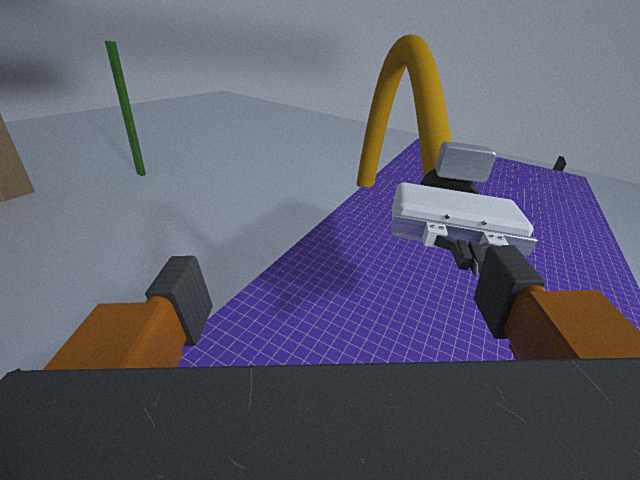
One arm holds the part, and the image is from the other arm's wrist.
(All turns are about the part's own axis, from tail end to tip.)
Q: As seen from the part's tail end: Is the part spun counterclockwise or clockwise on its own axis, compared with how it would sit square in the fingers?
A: clockwise

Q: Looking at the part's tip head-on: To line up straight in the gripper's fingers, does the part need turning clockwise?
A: yes
